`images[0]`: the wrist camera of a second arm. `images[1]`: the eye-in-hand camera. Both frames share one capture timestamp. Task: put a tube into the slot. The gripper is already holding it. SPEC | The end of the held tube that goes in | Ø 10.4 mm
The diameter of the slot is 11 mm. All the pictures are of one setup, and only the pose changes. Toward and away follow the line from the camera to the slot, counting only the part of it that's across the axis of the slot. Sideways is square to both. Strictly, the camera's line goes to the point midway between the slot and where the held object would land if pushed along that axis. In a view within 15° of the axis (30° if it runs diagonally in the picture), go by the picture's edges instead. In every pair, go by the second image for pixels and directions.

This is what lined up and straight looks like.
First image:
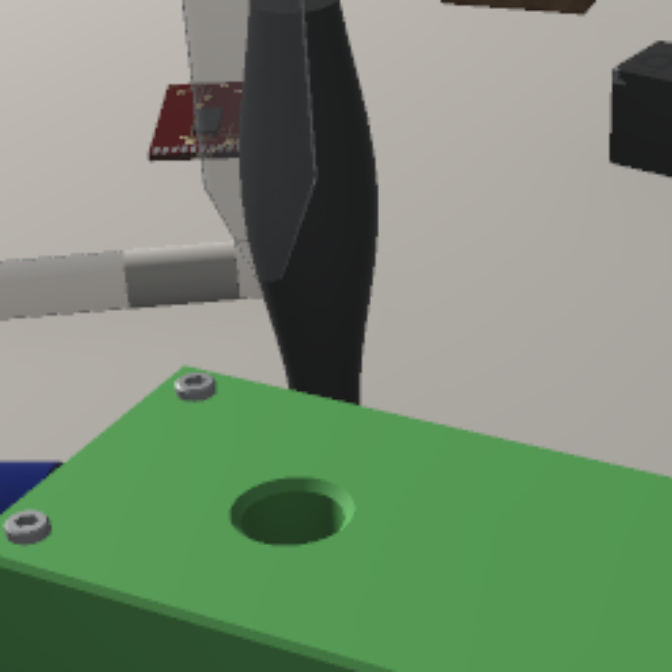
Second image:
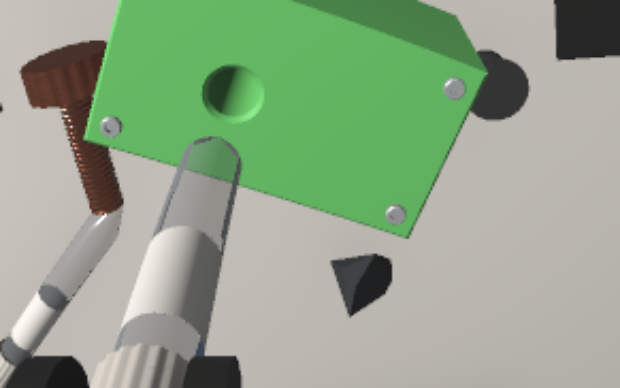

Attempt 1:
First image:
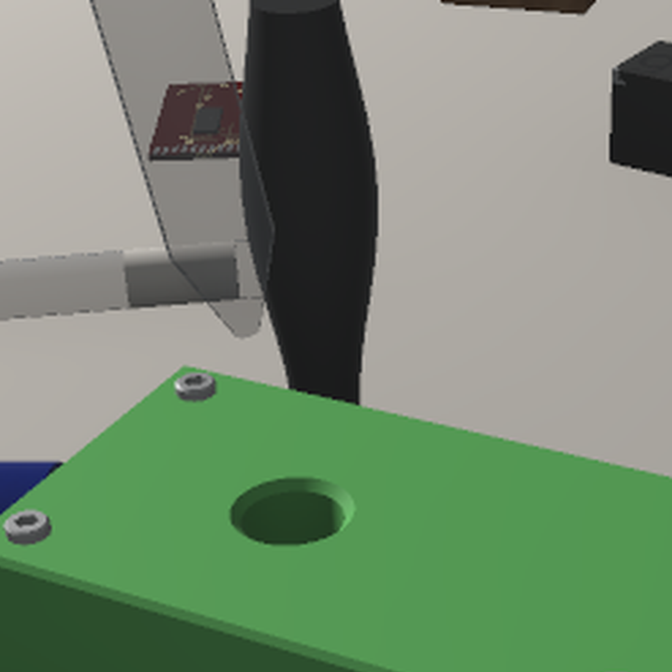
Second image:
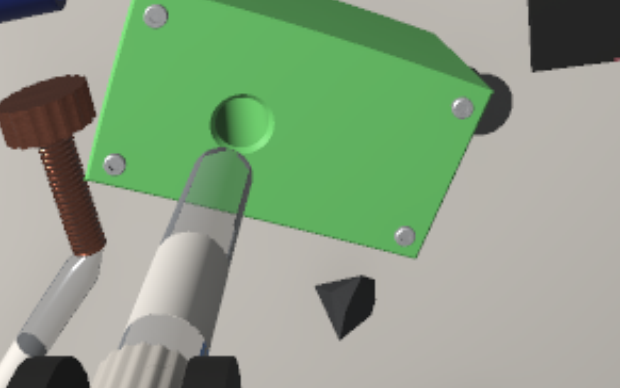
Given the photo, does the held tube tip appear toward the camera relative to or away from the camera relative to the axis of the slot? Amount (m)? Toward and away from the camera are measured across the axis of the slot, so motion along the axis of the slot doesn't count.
toward, 0.0017 m

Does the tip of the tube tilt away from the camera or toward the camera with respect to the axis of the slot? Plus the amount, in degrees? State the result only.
away, 1°
